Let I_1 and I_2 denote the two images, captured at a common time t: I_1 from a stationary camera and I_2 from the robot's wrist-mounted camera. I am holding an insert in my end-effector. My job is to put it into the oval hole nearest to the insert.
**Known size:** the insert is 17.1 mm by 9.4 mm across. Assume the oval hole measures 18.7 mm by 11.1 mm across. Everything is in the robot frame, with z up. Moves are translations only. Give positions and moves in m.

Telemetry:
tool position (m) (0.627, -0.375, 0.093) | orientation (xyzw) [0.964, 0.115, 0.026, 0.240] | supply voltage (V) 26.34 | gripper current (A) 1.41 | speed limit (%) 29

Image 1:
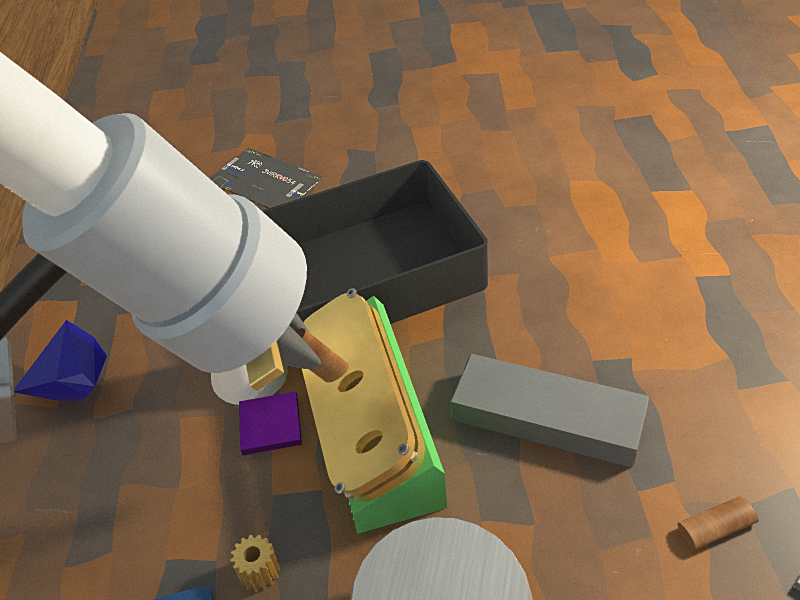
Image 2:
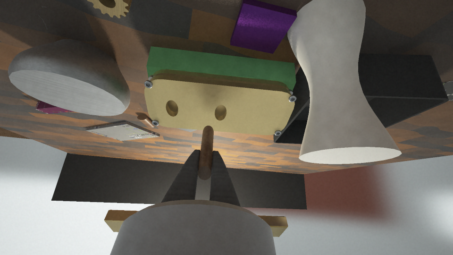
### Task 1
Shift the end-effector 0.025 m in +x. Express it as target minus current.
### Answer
(0.025, 0.000, 0.000)
